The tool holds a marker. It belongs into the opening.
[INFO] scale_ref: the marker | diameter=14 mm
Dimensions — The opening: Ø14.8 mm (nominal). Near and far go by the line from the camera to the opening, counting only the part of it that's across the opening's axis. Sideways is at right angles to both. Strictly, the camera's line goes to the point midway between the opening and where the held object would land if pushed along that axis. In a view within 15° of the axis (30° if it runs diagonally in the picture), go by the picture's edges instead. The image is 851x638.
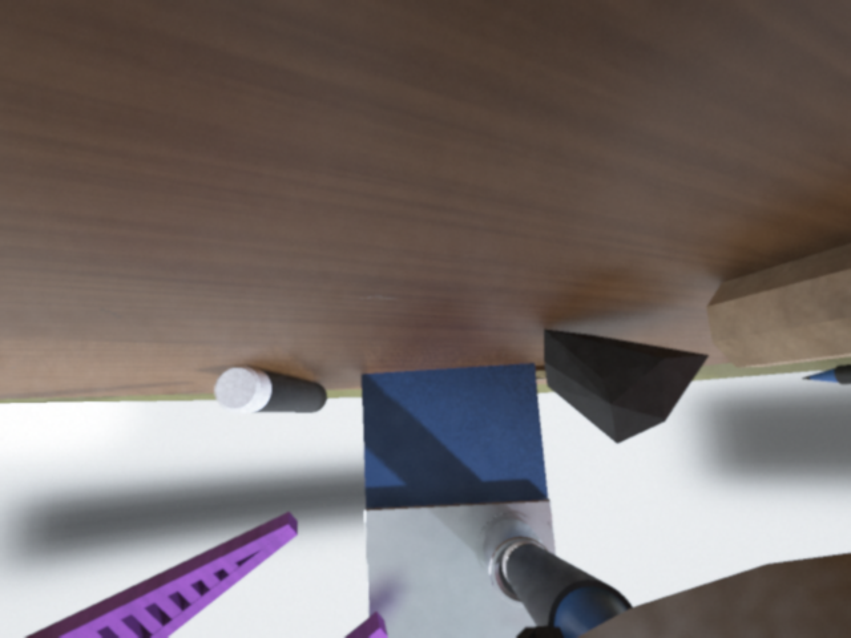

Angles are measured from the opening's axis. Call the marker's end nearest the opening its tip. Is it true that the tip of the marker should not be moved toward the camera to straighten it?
No

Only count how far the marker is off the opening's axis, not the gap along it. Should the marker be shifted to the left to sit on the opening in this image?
Yes

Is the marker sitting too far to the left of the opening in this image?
No

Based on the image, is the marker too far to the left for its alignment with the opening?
No

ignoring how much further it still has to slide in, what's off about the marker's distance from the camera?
it's too close

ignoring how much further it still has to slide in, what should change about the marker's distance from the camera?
make it farther

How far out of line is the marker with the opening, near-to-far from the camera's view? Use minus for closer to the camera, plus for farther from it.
-1.9 mm
